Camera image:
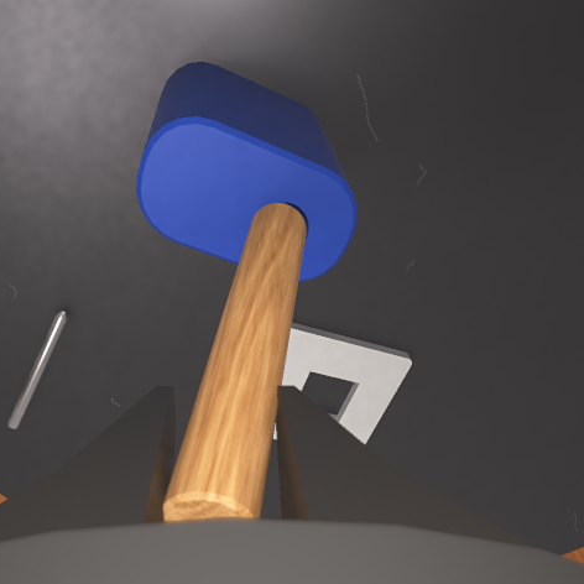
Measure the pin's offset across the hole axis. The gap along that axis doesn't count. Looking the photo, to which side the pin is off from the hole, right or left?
Left
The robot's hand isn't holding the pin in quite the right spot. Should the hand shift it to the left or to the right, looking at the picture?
It should shift it to the right.
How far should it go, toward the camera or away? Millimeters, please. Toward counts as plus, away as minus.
-3.1 mm
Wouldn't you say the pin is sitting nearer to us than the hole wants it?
Yes
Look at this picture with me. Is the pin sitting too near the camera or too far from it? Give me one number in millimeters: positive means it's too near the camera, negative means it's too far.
+3.1 mm
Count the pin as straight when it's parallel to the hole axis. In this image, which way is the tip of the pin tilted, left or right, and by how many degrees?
Right, 10 degrees
